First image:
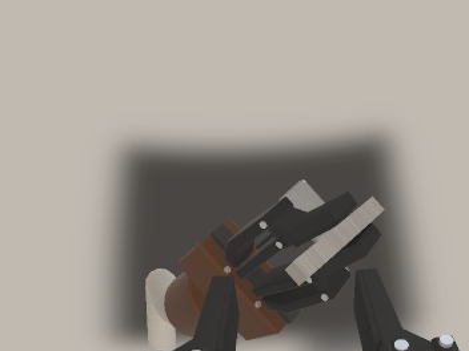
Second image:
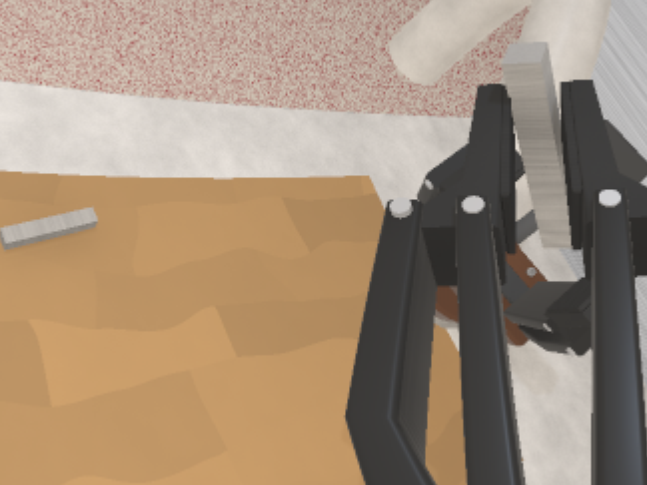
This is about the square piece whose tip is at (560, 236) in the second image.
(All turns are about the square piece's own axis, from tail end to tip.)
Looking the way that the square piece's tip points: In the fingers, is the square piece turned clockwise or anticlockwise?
clockwise
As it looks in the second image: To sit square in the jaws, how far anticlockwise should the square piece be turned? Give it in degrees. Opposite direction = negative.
+12
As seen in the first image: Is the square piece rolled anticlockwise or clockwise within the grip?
anticlockwise
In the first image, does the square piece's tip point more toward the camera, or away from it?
toward
